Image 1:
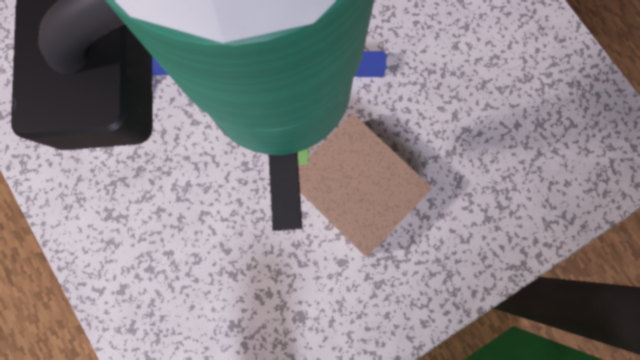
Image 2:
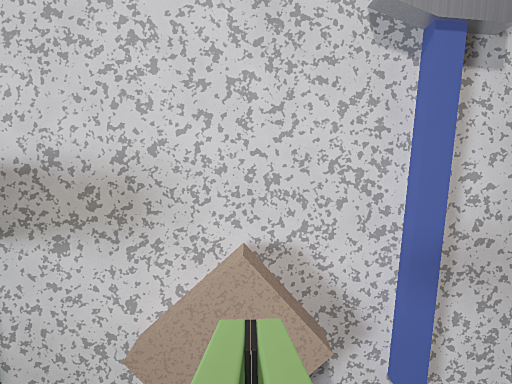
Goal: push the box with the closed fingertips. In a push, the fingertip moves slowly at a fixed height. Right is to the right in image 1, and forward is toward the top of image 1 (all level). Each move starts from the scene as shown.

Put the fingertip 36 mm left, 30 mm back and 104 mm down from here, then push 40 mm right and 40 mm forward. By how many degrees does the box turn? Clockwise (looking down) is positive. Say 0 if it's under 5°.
20

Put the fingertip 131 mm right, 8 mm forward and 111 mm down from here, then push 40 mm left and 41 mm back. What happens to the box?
It slides, and turns clockwise by about 30° (seen from above).

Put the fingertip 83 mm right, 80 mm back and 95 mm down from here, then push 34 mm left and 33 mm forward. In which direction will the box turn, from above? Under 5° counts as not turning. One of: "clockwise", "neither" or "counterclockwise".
clockwise
